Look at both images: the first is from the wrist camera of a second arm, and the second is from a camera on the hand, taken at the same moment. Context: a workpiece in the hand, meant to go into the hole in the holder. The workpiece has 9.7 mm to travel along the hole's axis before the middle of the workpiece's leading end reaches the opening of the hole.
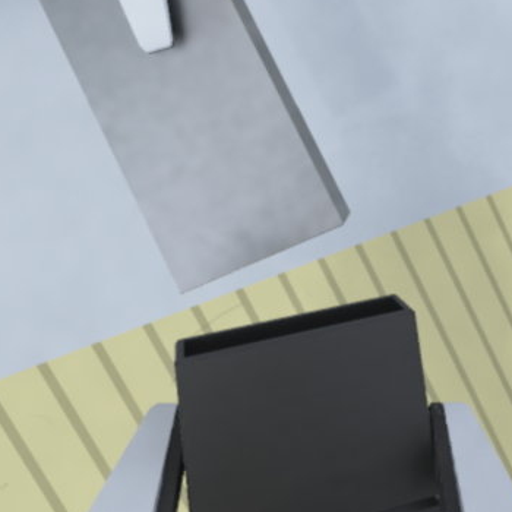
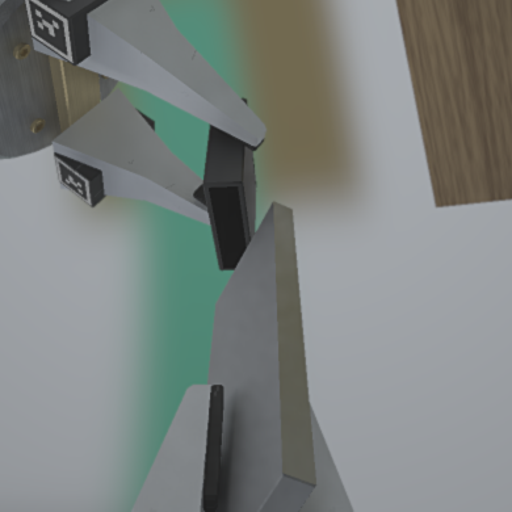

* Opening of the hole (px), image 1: [294, 324]
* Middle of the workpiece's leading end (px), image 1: [264, 254]
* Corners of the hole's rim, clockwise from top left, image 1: [183, 340], [391, 296], [405, 309], [183, 358]
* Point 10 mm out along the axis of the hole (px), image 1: [286, 258]
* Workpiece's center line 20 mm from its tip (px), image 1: [210, 144]
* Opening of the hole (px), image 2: [230, 230]
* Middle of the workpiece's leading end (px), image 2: [253, 257]
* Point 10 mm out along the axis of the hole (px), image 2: [227, 265]
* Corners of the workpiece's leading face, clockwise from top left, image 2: [273, 200], [292, 208], [234, 310], [215, 303]
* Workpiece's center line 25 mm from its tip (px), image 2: [251, 338]
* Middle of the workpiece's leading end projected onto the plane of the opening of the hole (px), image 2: [254, 222]
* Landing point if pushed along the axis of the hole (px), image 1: [271, 315]
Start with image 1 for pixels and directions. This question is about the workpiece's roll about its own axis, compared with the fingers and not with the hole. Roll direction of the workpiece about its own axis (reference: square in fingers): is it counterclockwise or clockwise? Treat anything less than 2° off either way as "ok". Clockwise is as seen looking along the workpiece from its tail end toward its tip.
Clockwise
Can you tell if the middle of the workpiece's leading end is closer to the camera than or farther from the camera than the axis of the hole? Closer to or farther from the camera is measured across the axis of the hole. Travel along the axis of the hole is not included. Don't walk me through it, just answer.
Farther
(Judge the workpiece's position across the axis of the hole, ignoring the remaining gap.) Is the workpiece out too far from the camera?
Yes
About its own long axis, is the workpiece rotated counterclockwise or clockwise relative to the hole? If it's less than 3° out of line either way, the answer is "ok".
Clockwise
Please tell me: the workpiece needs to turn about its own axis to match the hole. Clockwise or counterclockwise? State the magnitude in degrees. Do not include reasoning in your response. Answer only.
30° counterclockwise
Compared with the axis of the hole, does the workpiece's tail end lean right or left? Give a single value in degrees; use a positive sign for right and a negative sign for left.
-20
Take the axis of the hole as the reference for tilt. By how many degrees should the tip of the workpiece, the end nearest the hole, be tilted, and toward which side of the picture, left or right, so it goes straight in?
20° to the left
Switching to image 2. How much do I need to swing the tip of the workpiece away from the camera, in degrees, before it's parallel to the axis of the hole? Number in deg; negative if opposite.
-20
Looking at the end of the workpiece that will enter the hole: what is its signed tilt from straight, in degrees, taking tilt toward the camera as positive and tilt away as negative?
-20°
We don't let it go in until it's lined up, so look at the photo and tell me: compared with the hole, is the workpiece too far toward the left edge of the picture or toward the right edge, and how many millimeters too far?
Toward the right edge, 5.9 mm
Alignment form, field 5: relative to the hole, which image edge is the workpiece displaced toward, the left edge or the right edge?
Right edge
